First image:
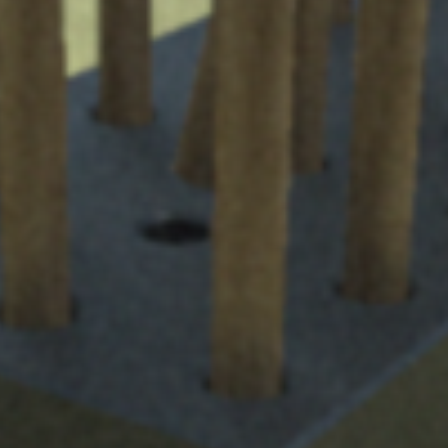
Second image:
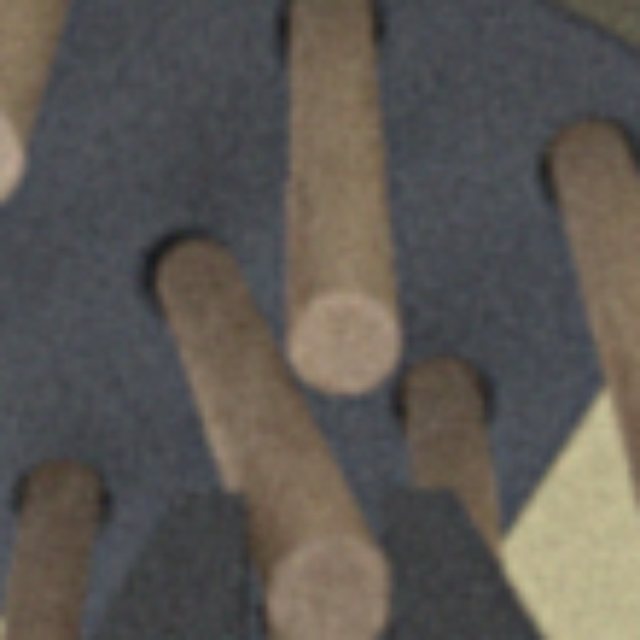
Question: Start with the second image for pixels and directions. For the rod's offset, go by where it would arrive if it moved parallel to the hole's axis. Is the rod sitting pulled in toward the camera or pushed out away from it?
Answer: Pulled in toward the camera, 3.0 mm.
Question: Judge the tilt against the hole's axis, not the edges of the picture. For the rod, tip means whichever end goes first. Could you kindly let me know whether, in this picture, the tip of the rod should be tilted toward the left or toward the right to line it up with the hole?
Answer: The tip should be tilted toward the right.
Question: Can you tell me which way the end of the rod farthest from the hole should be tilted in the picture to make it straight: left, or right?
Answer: Left
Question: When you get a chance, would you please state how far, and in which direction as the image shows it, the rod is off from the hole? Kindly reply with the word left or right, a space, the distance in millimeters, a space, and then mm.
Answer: right 0.7 mm
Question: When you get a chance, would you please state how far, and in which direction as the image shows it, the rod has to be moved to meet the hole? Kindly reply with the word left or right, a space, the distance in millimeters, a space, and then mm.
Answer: left 0.7 mm
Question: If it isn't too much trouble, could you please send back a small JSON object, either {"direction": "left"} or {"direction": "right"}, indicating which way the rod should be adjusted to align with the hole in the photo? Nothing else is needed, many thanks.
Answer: {"direction": "left"}
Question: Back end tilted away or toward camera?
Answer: toward
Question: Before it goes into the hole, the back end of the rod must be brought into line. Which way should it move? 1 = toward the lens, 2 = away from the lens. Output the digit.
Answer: 2
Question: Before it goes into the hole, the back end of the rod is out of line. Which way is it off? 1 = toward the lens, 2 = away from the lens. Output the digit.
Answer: 1
